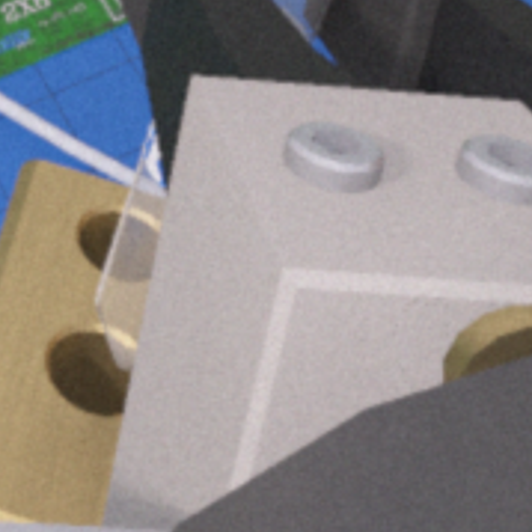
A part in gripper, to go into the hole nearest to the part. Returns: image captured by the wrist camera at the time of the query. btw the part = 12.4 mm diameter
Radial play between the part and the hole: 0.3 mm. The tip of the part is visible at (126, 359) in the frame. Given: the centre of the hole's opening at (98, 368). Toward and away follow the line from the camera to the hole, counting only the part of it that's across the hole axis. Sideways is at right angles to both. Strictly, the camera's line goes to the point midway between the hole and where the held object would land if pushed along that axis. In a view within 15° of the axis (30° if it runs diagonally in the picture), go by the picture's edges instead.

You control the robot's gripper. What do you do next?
Tilt the part's back end 5 degrees farther from the camera, pivoting on its tip. Shift the part 3 mm left and 1 mm farther from the camera. Then guide it straight in.
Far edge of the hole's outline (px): (112, 332)
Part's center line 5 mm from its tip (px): (135, 337)
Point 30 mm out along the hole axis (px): (156, 211)
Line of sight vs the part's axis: 36 degrees
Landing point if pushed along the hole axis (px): (117, 384)
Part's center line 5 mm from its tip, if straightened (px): (136, 334)
